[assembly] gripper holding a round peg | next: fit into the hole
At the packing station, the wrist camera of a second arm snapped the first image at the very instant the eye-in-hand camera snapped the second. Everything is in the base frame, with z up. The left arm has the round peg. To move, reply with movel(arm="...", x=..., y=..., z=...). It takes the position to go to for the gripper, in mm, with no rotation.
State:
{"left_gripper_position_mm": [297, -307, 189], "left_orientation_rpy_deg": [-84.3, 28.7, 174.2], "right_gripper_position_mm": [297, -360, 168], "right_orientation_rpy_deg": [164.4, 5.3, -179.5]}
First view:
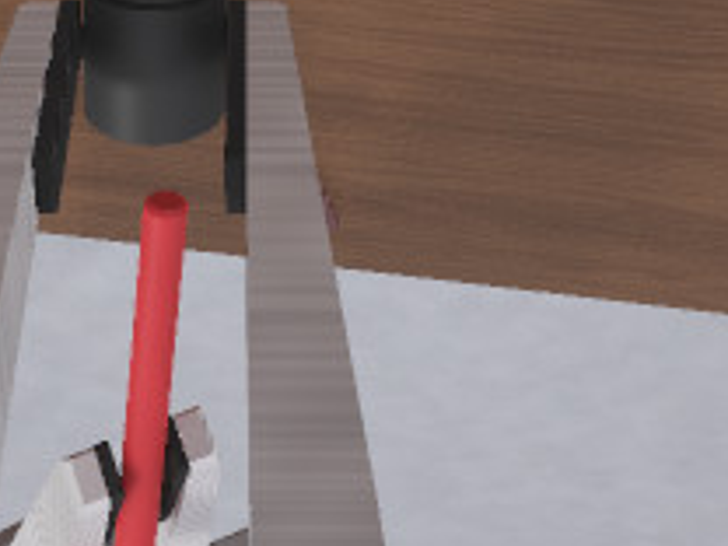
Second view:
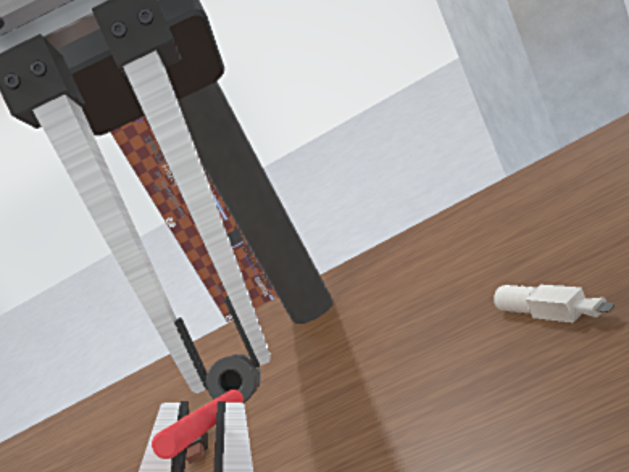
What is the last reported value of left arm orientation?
[-84.3, 28.7, 174.2]
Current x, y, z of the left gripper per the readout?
[297, -307, 189]
